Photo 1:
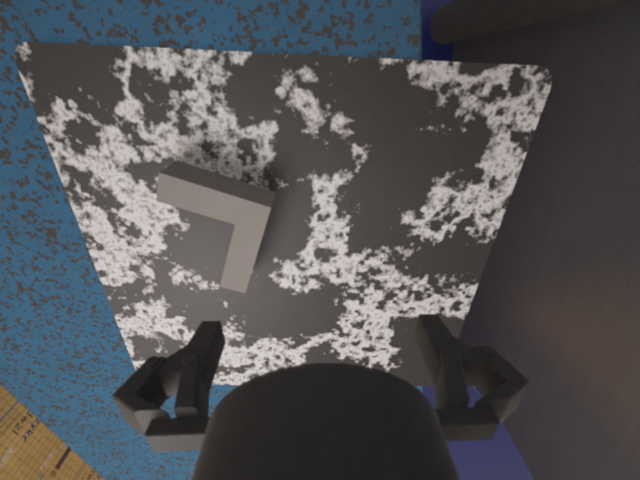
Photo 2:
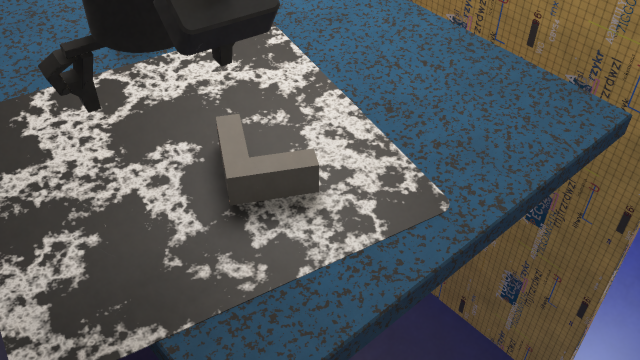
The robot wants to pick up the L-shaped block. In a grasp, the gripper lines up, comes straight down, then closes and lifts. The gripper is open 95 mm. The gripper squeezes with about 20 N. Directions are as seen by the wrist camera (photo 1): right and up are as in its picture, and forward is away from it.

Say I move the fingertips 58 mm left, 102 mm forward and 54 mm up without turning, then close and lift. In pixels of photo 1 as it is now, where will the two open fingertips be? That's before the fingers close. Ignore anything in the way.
(193, 229) and (307, 226)

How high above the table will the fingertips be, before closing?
14 mm

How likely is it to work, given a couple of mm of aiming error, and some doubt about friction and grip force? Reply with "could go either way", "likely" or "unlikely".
likely
